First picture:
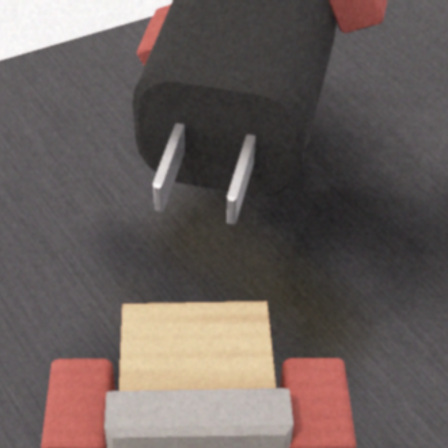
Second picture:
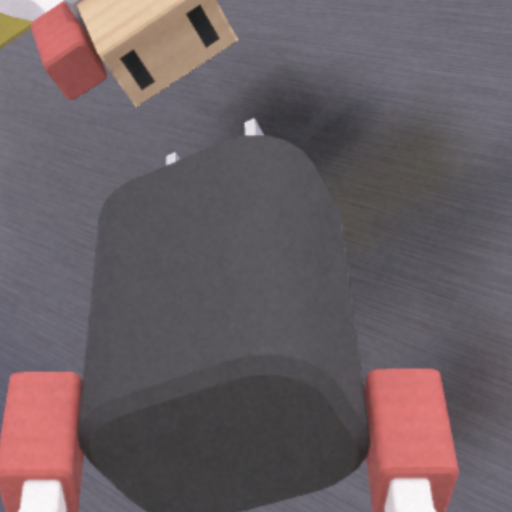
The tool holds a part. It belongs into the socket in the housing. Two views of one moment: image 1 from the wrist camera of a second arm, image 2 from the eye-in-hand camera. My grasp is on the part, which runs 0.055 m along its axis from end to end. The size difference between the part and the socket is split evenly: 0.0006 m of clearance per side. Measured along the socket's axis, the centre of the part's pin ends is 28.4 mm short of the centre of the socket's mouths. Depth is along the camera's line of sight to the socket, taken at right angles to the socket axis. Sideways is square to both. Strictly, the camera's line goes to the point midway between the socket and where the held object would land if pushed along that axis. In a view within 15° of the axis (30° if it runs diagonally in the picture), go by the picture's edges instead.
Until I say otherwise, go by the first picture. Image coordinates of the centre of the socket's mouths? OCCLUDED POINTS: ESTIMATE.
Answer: [194, 330]

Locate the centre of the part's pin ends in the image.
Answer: [194, 205]

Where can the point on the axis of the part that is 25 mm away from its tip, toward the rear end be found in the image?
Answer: [227, 106]

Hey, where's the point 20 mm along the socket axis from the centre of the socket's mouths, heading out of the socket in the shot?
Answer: [191, 239]

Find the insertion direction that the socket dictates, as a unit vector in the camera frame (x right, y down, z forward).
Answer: [0.01, 0.79, -0.61]

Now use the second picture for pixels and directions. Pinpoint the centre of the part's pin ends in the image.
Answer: [219, 151]

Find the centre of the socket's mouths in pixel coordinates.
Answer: [170, 48]

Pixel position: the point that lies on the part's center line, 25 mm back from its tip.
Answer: [221, 270]

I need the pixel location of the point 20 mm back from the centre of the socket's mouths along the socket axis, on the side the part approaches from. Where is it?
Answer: [205, 117]

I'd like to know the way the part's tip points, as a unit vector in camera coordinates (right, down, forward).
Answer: [0.02, -0.78, 0.63]

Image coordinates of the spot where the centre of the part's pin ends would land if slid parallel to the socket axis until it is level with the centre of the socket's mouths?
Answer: [167, 50]

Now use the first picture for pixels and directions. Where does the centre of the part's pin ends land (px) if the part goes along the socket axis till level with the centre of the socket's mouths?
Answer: [198, 330]

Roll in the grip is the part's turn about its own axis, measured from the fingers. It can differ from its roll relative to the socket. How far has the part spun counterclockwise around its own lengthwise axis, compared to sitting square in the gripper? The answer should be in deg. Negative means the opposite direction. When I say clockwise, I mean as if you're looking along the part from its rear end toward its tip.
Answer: 26

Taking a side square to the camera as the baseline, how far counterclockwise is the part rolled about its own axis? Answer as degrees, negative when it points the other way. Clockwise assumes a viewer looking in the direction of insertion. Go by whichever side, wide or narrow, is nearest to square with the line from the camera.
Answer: -14

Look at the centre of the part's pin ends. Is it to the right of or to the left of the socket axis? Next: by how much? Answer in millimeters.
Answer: 0.6 mm right

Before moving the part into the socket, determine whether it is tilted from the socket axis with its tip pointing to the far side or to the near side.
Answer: far side

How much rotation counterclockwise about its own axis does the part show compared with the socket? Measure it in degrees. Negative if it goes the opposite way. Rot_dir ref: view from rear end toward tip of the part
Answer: 0

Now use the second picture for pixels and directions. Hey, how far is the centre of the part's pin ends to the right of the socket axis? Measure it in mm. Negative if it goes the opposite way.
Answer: -0.6
